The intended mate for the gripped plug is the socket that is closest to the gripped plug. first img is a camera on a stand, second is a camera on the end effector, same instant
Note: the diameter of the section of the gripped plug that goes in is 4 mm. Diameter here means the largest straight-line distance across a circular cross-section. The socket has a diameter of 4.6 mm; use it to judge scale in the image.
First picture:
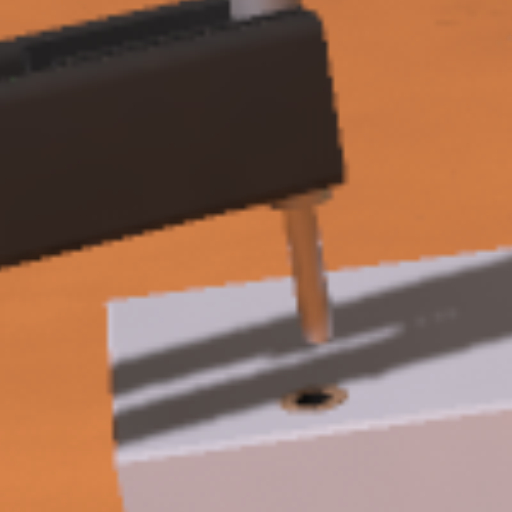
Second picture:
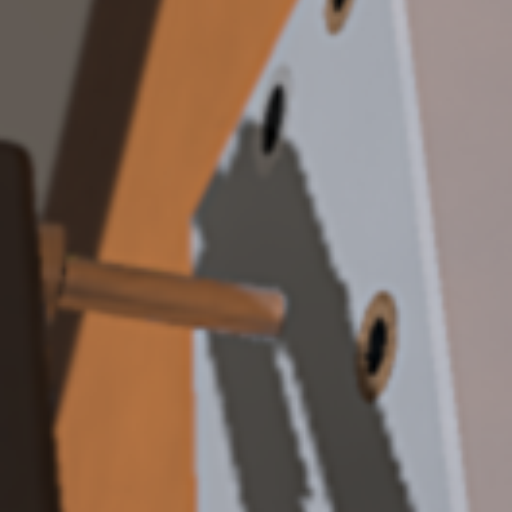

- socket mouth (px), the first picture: (313, 399)
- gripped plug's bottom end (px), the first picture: (319, 341)
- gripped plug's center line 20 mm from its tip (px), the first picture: (294, 182)
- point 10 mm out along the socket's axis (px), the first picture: (300, 322)
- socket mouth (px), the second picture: (376, 346)
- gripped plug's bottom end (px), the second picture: (281, 316)
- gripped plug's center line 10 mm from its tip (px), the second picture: (154, 295)
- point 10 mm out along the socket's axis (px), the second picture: (247, 325)
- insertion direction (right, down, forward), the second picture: [0.99, 0.16, 0.04]
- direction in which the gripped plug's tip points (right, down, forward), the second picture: [0.99, 0.16, 0.04]
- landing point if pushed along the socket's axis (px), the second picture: (370, 331)
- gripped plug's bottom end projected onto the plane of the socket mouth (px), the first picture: (328, 395)
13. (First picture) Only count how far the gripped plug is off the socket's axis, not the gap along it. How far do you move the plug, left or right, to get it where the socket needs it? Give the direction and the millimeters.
1.9 mm left
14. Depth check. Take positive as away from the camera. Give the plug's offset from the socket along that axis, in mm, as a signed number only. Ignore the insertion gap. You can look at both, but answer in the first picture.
+0.9
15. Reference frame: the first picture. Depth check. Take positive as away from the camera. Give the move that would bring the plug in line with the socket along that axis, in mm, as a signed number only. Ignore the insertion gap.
-0.9
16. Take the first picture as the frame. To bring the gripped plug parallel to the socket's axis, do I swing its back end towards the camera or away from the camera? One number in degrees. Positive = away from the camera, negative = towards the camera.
0
